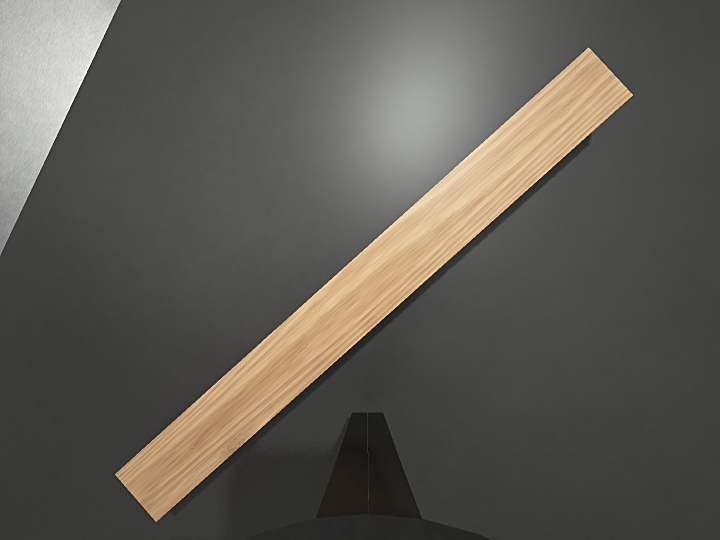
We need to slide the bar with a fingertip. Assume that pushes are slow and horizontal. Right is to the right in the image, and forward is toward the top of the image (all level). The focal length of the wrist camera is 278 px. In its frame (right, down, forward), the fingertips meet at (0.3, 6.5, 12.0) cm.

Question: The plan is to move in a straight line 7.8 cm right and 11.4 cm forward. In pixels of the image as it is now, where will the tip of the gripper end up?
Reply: (549, 156)

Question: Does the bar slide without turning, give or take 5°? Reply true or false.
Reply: true

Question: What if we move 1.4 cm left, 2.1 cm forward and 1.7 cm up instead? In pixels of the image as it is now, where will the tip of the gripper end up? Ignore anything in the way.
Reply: (330, 386)

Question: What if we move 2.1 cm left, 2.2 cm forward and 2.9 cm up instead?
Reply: (304, 400)

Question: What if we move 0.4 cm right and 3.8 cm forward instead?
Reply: (375, 331)
